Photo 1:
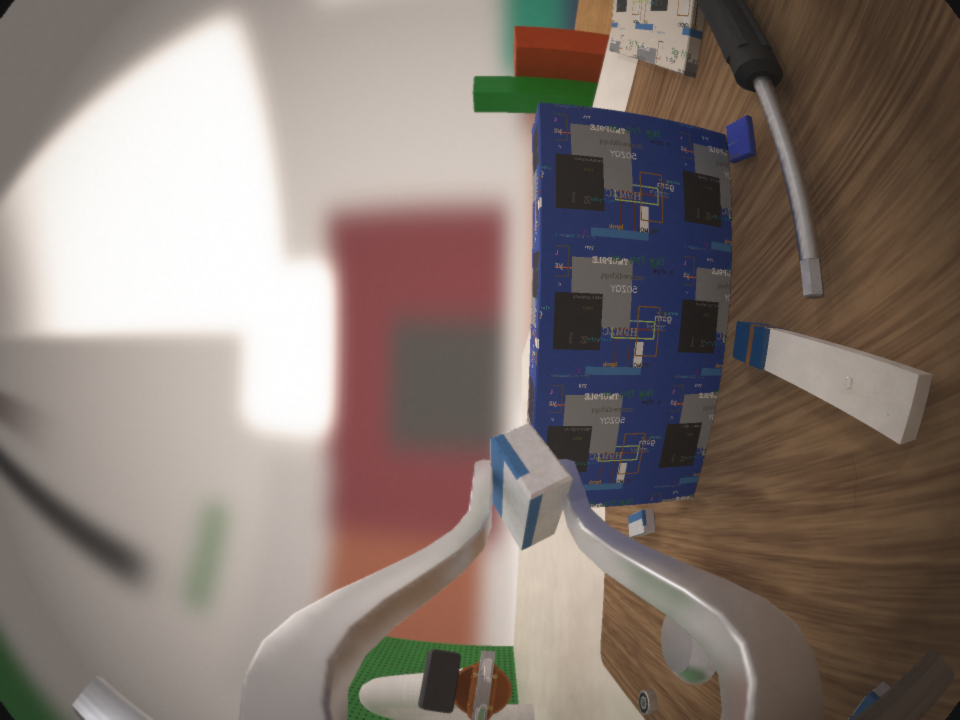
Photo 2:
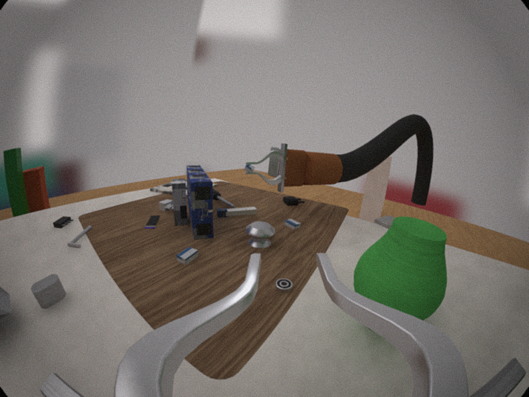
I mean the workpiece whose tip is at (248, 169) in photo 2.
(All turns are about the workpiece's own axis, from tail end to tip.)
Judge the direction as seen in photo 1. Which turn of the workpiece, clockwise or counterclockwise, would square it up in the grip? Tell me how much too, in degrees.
clockwise, 28°
